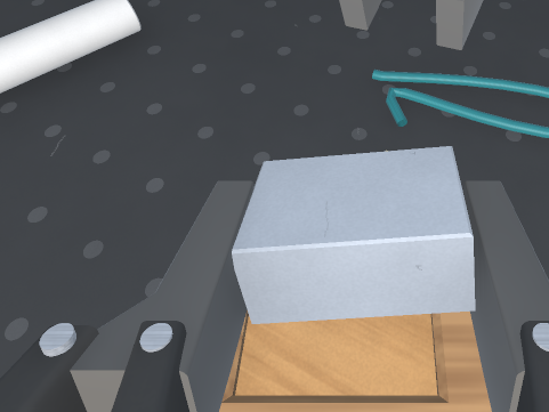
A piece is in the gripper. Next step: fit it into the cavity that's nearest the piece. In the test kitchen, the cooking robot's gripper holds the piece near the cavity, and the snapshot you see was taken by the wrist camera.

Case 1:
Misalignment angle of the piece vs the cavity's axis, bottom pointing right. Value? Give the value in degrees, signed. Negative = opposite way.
4.3
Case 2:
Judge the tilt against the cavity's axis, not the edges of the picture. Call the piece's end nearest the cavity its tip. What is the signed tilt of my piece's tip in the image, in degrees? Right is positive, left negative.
4.3°
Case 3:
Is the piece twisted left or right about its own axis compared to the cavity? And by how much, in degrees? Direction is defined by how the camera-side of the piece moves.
0.0 degrees
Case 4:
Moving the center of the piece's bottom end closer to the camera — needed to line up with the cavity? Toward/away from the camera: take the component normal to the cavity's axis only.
yes
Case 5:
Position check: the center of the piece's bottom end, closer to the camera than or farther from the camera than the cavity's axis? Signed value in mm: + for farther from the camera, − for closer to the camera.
4.8
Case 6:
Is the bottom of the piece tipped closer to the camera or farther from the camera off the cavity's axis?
closer
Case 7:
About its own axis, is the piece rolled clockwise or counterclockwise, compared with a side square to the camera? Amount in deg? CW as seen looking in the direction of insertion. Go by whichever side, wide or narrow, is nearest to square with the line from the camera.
8.9 degrees clockwise
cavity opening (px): (338, 320)
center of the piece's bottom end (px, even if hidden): (364, 263)
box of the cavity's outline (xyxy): [230, 259, 439, 393]
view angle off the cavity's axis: 18.8 degrees
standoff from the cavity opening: 21.8 mm
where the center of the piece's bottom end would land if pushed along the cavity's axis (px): (365, 298)
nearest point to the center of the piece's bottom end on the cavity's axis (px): (334, 286)
